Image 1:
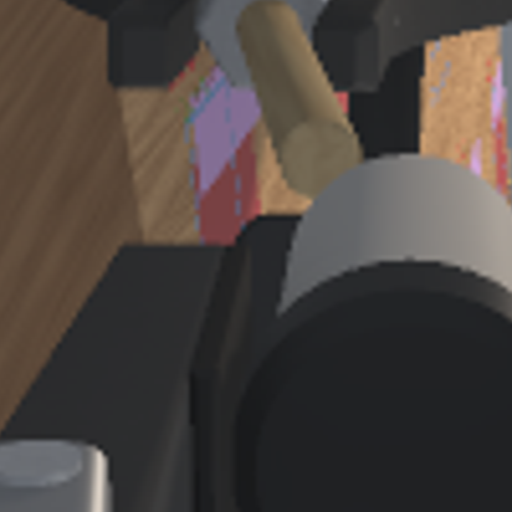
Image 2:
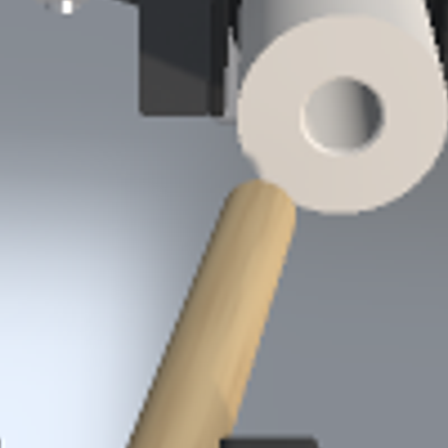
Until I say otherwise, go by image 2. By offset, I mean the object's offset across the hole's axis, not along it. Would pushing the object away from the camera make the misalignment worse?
Yes
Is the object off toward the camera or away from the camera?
away from the camera
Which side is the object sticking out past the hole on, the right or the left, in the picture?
left
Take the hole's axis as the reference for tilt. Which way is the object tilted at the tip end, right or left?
Right
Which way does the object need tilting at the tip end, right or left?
Left
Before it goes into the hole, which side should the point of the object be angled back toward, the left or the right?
It should be angled back toward the left.
